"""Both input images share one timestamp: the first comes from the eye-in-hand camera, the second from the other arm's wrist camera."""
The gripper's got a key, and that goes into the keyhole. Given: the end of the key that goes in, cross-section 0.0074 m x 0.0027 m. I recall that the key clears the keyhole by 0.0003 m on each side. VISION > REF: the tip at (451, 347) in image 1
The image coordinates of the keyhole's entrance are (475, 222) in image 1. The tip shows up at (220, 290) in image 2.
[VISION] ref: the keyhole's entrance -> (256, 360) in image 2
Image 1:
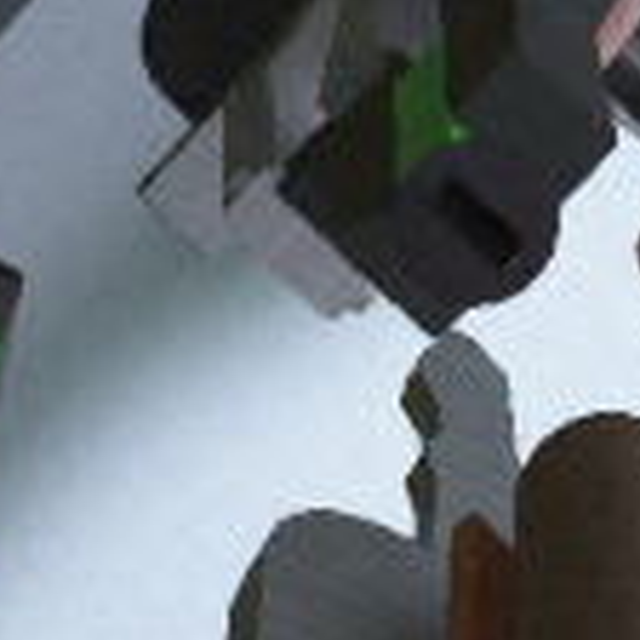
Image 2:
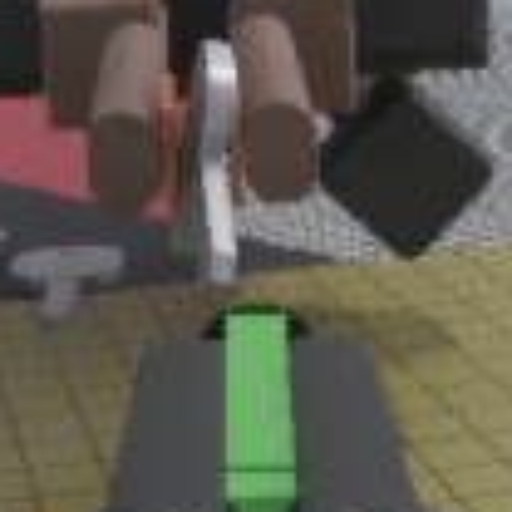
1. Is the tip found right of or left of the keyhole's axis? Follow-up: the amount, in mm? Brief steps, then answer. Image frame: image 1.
Tip at (451, 347), keyhole at (475, 222)
Gap along the axis ≈ 19.2 mm
Pushed straight in, it lands at (443, 263)
Its miss has a component of 36.0 px left
Scale that way ≈ 12.76 px/mm
Offset = 36.0 / 12.76 = 2.8 mm
Final answer: 2.8 mm left
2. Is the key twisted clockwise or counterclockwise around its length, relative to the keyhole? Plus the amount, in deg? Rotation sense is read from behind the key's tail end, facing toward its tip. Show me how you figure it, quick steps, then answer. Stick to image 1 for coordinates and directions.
Across its tip, its midline runs from (437, 340) to (464, 355)
Matched to the keyhole, that would run from (439, 337) to (462, 357)
So it's rolled about 12° counterclockwise
Final answer: 12 degrees counterclockwise
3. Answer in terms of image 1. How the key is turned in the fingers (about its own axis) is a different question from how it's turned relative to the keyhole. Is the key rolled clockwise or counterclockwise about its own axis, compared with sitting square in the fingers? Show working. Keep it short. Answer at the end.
Across its tip, its midline runs from (437, 340) to (464, 355)
Square in the fingers, that would run from (440, 337) to (462, 358)
So it's rolled about 14° counterclockwise
Final answer: Counterclockwise
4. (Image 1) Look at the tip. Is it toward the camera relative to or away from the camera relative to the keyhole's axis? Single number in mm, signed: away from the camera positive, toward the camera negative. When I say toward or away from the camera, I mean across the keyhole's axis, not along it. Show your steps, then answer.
Tip at (451, 347), keyhole at (475, 222)
Gap along the axis ≈ 19.2 mm
Pushed straight in, it lands at (443, 263)
Its miss has a component of 36.2 px away from the camera
Scale that way ≈ 12.7 px/mm
Offset = 36.2 / 12.7 = 2.9 mm
Final answer: 2.9
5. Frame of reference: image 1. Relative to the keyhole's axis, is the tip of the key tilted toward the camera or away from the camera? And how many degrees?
5 degrees toward
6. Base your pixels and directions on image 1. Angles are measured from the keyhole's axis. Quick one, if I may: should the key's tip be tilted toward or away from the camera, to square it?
Away
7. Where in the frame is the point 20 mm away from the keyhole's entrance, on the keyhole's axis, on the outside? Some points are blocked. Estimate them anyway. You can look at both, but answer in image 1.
(486, 306)
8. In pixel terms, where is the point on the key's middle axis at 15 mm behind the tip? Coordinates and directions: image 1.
(458, 448)
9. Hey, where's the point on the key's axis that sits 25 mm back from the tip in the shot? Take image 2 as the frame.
(209, 208)
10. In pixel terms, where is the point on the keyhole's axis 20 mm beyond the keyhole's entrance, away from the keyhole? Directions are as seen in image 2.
(254, 290)
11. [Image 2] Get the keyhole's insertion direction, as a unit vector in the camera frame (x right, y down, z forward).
[0.03, 0.28, -0.96]
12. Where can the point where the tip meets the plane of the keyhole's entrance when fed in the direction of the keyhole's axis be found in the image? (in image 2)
(219, 357)
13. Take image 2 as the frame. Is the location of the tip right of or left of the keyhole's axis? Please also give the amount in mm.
4.0 mm left
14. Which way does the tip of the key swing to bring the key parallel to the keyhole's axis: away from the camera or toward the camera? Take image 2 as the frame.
Toward
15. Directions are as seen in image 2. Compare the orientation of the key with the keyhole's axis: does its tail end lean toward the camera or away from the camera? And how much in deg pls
3 degrees toward
